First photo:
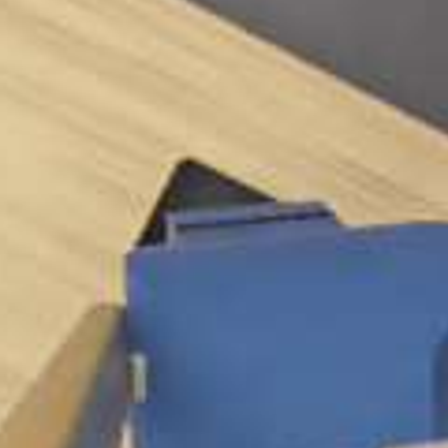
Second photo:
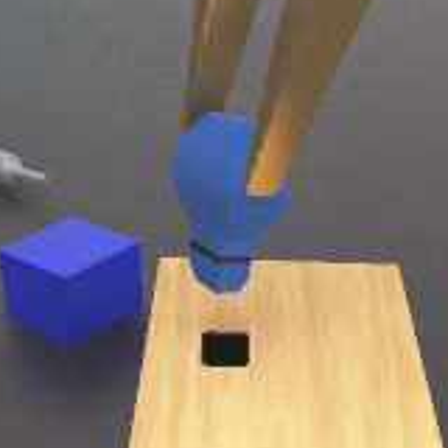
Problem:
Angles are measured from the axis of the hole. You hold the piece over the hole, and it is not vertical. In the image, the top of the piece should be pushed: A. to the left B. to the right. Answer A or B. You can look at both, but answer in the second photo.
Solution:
A

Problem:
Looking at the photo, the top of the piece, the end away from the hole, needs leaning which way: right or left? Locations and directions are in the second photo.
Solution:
left

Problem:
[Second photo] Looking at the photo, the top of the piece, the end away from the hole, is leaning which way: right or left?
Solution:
right

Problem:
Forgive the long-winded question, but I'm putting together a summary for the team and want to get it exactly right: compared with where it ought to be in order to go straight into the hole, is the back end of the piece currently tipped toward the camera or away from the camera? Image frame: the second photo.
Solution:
Away

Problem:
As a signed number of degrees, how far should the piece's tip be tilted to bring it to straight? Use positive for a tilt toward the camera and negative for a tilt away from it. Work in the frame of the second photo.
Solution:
-10.2°

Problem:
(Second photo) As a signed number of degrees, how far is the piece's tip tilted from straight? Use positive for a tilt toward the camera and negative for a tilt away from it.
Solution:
+10.2°

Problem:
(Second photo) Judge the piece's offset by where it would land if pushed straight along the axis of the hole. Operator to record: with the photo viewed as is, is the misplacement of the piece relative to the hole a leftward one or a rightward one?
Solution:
Leftward

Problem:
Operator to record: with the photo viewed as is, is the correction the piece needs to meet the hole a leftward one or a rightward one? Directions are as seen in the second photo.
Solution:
Rightward

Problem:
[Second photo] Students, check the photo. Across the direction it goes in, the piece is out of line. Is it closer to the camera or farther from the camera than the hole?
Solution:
Closer

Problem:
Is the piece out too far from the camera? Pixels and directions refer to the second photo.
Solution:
No

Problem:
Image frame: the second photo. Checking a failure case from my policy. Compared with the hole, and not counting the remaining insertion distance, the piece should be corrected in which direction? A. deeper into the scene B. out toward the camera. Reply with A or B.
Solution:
A
